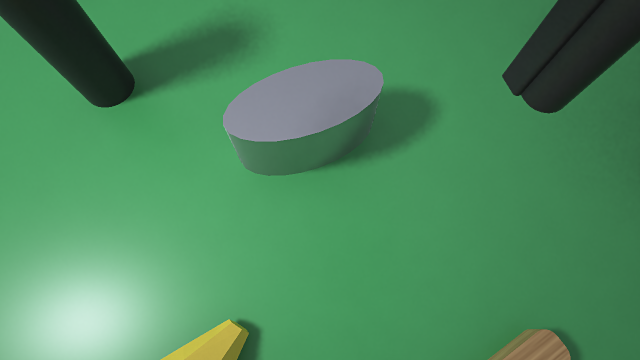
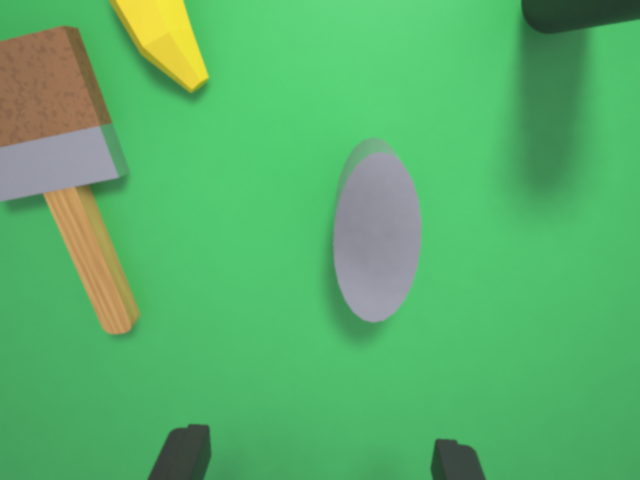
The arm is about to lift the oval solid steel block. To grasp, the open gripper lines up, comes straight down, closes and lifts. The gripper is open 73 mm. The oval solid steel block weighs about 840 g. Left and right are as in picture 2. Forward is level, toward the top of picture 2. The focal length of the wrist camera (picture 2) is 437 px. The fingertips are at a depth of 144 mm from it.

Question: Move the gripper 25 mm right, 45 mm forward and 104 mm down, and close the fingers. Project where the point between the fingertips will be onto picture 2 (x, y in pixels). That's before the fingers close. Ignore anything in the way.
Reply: (377, 218)

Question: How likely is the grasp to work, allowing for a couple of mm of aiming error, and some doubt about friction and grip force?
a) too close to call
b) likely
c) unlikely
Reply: b
